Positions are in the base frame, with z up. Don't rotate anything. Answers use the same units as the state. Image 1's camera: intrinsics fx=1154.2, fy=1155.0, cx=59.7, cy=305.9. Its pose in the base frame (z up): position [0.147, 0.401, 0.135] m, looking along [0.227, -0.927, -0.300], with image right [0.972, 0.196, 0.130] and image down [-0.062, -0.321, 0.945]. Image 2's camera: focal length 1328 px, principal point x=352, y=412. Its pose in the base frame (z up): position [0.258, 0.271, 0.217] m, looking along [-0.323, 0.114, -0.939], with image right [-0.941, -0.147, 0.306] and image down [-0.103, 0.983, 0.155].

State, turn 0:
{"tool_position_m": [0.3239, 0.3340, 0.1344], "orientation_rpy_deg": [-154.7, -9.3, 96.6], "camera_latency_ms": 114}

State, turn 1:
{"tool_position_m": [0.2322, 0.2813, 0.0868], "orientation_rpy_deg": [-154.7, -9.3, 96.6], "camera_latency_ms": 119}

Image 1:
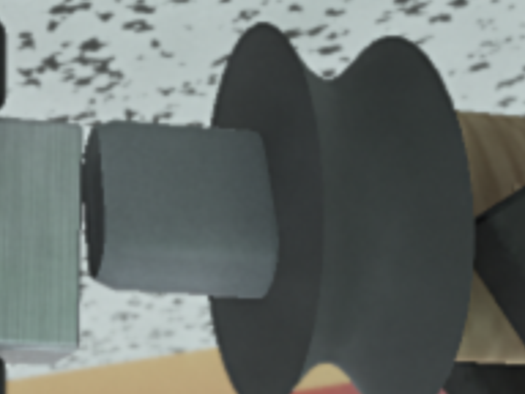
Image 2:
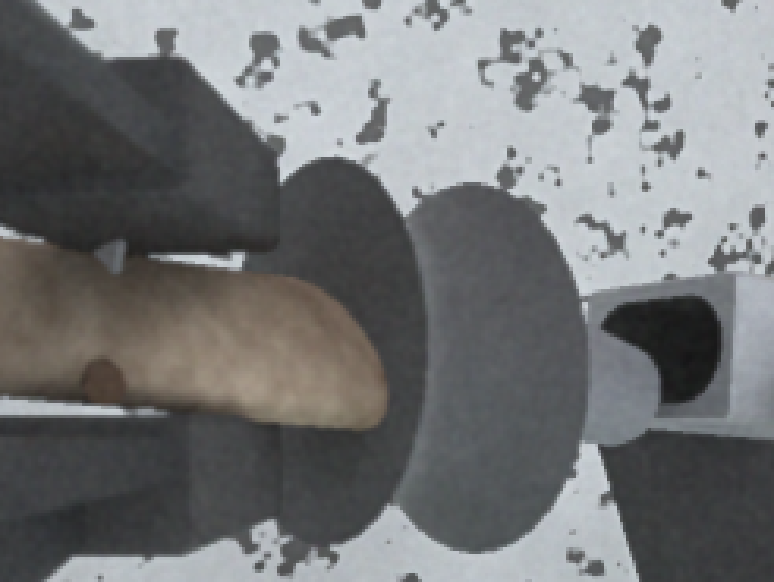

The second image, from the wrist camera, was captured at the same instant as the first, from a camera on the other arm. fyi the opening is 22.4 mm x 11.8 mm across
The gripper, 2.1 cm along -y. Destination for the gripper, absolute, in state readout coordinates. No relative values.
[0.2322, 0.2603, 0.0868]

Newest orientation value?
[-154.7, -9.3, 96.6]
